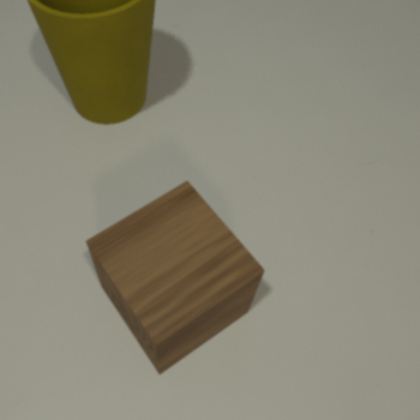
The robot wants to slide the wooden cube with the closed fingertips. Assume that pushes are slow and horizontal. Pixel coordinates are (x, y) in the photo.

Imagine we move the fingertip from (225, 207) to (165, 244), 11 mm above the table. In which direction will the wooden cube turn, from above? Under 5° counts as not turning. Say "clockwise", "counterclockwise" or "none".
counterclockwise
